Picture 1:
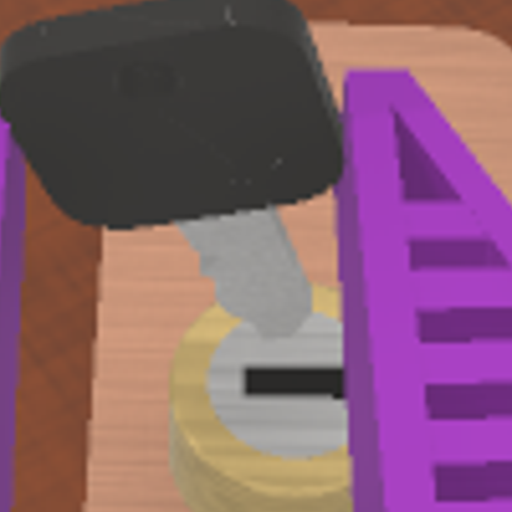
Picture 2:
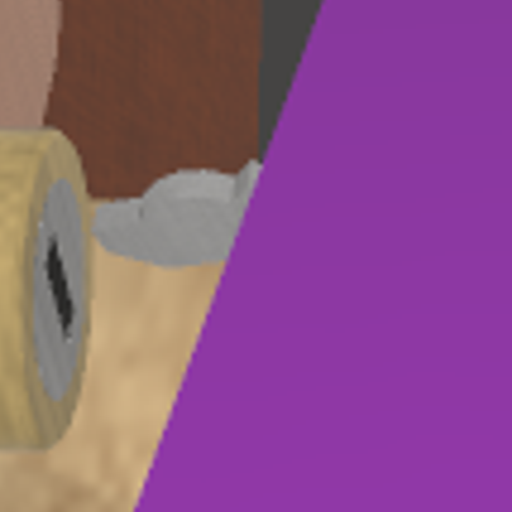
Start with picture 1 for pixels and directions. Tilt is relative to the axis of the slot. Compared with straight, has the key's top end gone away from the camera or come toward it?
Toward

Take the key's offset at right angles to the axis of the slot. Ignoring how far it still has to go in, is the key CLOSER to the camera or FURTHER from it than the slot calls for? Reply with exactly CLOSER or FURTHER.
FURTHER

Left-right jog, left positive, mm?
-2 mm

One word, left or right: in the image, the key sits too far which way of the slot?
left

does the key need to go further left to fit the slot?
no

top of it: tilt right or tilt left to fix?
right

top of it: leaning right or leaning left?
left

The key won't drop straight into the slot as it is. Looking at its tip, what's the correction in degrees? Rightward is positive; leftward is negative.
-15°
